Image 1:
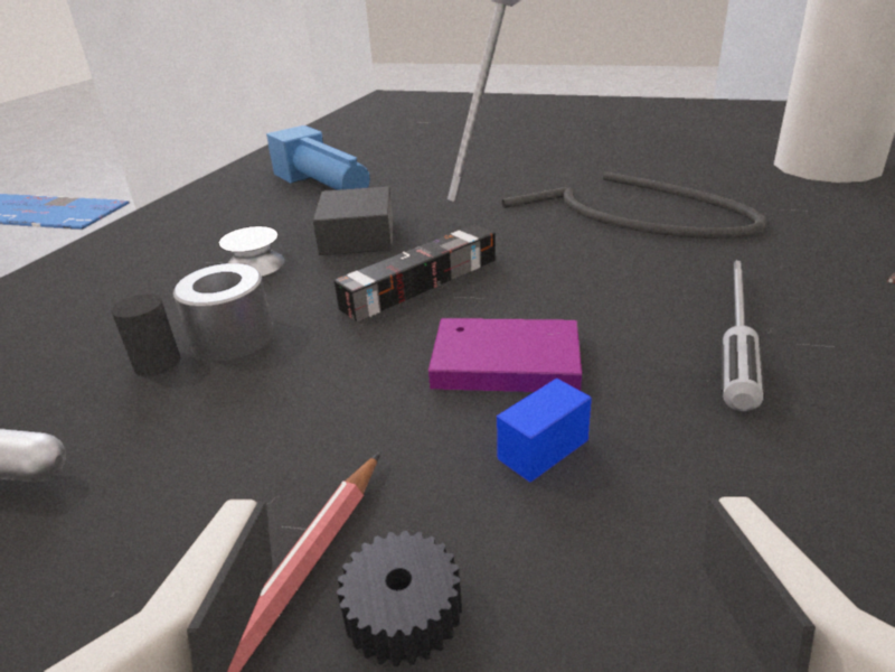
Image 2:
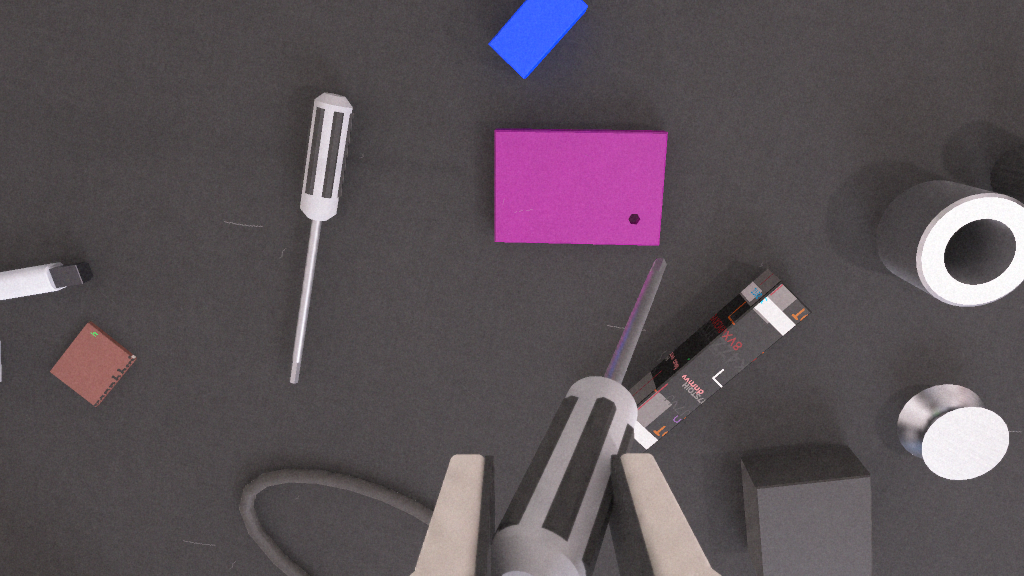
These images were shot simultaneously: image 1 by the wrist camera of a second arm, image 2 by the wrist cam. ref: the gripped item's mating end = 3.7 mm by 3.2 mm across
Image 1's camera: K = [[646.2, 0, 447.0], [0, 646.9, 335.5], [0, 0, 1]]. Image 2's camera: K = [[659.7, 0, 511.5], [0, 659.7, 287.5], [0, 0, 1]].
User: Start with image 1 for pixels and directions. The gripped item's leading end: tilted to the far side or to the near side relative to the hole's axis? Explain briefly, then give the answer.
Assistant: If it were straight, the gripped item would be seen about 69° from end-on
It's seen about 75° from end-on
Its back end leans 75 - 69 = 6° to the far side, so its leading end points to the near side
=> Near side

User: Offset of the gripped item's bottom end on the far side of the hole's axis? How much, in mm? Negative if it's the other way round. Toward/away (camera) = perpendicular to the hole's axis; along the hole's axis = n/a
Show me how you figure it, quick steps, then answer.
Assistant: Image 1: leading end at (452, 200), hole at (460, 329)
Image 2: leading end at (660, 263), hole at (634, 219)
Let g be the gap along the axis, d the offset away from image 1's camera, and s the offset to the right in image 1
s ≈ -0.5 mm
In image 1 it looks 51.1 mm out along the axis: 0.85 g + 0.53 d = 51.1
In image 2 it looks 14.3 mm out along the axis: 0.23 g + 0.89 d - 0.4 s = 14.3
Solving: g = 59.9 mm, d = 0.4 mm
=> 0.4

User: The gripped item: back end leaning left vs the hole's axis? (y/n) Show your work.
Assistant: Leading end at (452, 200)
50 mm back along its center line: (485, 67)
If it were straight, that would be at (444, 65)
The difference has a component of 41.0 px right
At about 2.8 px/mm, that's 41.0 / 2.8 = 14.6 mm
Its back end leans asin(14.6 / 50) = 17° that way, so its leading end points left
=> No
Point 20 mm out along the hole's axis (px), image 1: (458, 289)
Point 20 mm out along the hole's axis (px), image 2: (640, 230)
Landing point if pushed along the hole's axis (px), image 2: (635, 220)
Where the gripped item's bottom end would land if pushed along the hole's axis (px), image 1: (459, 328)

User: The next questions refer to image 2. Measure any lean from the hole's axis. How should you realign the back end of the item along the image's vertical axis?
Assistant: Tilt it up

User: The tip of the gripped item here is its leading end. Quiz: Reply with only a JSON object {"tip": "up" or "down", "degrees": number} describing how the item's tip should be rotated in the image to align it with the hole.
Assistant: {"tip": "down", "degrees": 7}
